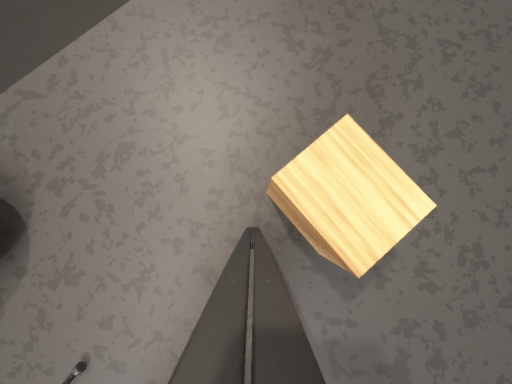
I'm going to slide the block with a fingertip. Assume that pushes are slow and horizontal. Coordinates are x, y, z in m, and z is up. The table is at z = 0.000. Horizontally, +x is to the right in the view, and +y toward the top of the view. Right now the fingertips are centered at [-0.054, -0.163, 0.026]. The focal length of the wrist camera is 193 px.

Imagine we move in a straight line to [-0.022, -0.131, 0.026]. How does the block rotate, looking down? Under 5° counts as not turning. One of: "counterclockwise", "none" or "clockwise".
clockwise

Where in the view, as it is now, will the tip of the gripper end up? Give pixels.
[297, 183]

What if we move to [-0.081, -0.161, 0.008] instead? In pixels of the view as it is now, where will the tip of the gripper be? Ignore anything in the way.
[218, 225]

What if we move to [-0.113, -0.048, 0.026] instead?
[174, 76]

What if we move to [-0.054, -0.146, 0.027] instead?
[253, 205]
